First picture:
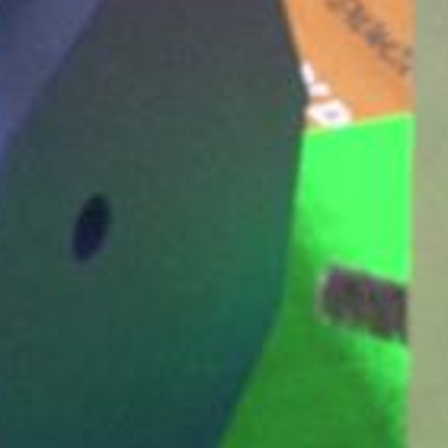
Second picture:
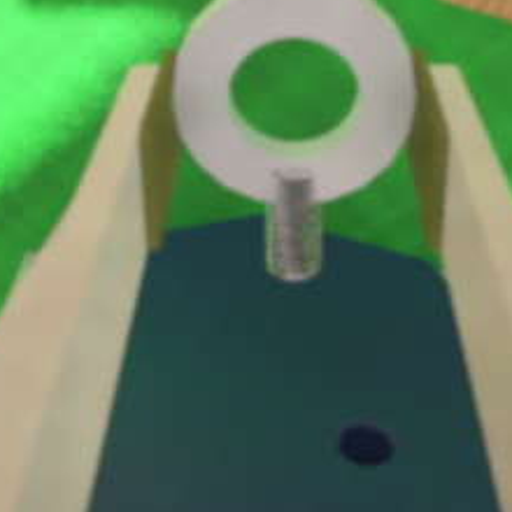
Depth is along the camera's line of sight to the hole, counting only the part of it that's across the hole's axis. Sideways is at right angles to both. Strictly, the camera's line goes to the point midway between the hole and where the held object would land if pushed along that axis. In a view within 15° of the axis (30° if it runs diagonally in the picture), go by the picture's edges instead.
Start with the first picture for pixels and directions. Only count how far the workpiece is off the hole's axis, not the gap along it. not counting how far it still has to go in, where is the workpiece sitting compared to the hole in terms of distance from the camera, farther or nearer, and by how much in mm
farther, 15 mm
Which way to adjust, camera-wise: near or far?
Near.
